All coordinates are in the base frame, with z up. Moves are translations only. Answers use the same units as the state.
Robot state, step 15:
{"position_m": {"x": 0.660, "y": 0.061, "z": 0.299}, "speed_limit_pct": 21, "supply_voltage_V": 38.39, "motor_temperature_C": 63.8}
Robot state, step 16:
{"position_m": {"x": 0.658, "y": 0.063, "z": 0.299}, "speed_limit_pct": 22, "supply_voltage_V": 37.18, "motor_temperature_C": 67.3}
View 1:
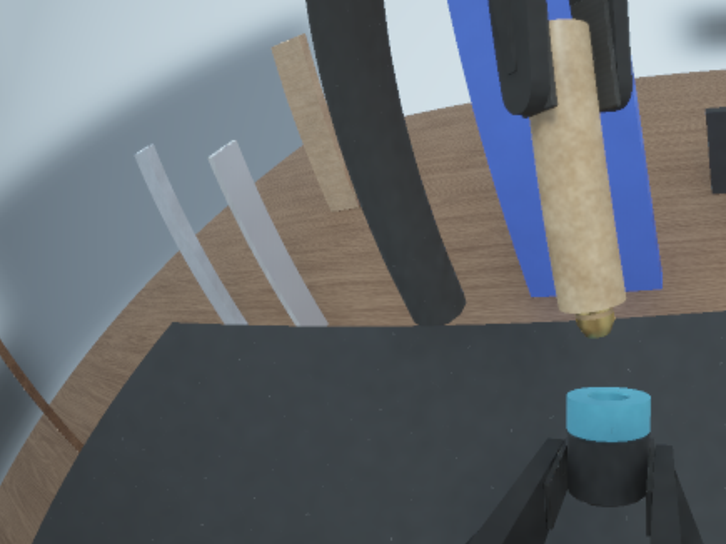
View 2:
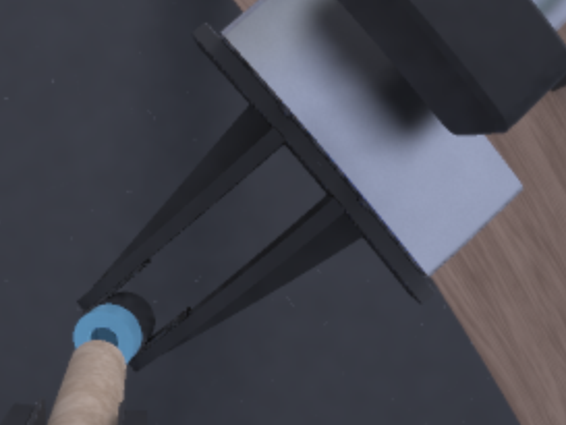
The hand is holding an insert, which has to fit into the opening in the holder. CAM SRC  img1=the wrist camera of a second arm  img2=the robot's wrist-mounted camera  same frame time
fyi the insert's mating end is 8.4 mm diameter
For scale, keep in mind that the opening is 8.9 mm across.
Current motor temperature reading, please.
67.3 C
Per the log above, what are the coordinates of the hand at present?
{"x": 0.658, "y": 0.063, "z": 0.299}
